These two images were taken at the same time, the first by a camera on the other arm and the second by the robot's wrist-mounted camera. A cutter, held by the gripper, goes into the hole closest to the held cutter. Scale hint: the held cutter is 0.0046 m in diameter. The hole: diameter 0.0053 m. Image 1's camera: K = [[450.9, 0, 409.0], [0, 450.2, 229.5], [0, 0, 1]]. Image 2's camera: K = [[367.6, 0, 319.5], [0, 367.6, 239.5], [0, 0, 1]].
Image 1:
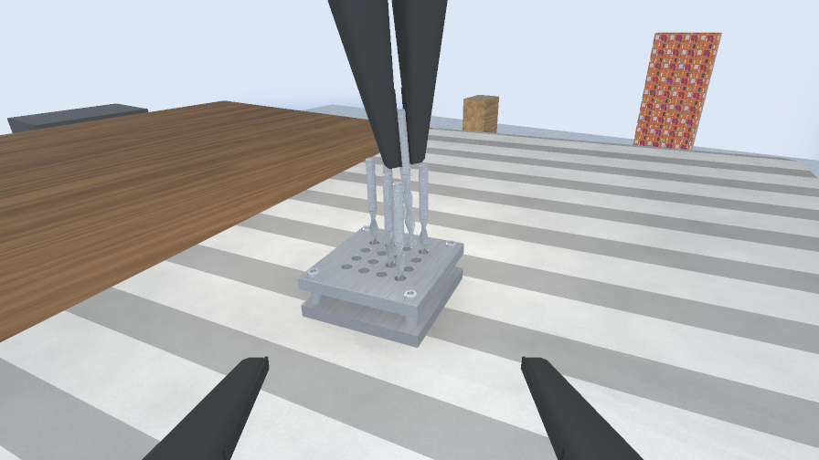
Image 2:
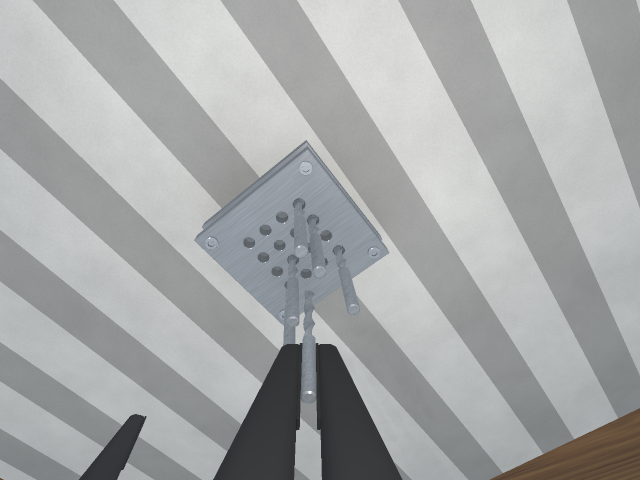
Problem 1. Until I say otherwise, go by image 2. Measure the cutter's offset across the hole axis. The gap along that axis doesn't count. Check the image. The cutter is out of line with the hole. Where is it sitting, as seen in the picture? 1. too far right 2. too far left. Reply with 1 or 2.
1
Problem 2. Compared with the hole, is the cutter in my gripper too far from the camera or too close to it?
It's too far from the camera.
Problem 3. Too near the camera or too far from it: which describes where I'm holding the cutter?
Too far from it.
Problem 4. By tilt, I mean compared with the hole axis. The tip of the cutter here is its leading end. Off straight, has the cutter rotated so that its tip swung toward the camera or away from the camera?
Away from the camera
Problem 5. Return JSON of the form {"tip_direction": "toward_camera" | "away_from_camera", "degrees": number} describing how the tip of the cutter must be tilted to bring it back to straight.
{"tip_direction": "toward_camera", "degrees": 5}
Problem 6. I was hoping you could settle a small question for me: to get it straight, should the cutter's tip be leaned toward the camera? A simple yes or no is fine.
Yes
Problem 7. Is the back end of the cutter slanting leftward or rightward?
It slants leftward.
